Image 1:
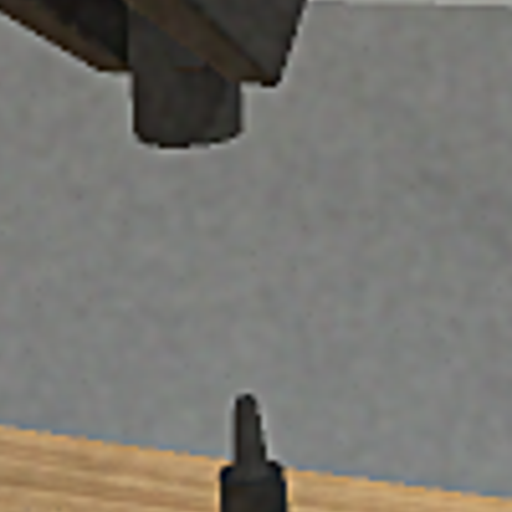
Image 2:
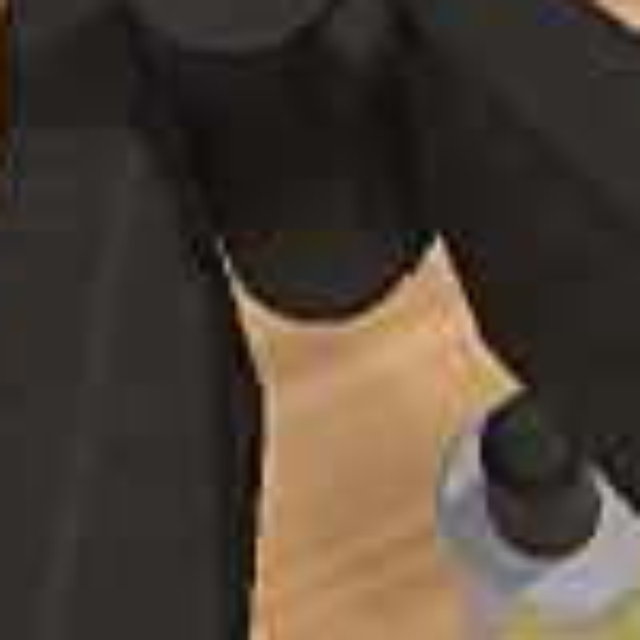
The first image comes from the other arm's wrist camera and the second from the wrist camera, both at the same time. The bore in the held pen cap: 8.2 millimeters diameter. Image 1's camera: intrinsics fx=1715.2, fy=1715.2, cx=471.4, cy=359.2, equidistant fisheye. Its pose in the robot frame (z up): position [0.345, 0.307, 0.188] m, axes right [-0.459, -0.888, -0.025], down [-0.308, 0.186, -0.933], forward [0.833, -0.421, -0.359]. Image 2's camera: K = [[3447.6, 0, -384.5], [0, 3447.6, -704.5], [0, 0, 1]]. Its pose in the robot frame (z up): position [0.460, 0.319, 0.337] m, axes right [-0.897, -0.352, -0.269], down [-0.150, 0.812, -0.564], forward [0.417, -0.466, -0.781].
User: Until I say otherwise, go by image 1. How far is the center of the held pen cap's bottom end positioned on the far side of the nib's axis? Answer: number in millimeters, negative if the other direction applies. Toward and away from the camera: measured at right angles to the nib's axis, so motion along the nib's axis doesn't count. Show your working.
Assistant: Image 1: leading end at x=189, y=135, nib at x=245, y=399
Image 2: leading end at x=318, y=231, nib at x=525, y=409
Let g be the gap along the axis, d the offset away from image 1's camera, and s the offset to the right in image 1
s ≈ -3.4 mm
In image 1 it looks 25.4 mm out along the axis: 0.93 g + 0.37 d = 25.4
In image 2 it looks -8.9 mm across the axis (right is positive): -0.74 d + 0.67 s = -8.9
Solving: g = 23.8 mm, d = 8.9 mm
Answer: 8.9

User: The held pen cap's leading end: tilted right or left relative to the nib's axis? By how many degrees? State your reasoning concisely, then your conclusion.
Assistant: Leading end at x=189, y=135
10 mm back along its center line: x=182, y=31
If it were straight, that would be at x=182, y=31
The difference has a component of 0.0 px left
At about 10.68 px/mm, that's 0.0 / 10.68 = 0.0 mm
Its rear end leans asin(0.0 / 10) = 0° that way
Answer: 0°
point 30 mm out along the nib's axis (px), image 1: x=223, y=86
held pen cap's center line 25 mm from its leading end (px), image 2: x=262, y=51
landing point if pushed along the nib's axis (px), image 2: x=362, y=371
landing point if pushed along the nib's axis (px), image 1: x=208, y=368

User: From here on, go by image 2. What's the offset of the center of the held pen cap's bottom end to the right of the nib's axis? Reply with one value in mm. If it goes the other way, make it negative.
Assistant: -8.7

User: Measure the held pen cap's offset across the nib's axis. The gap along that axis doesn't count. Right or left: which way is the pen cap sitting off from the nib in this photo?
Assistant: left
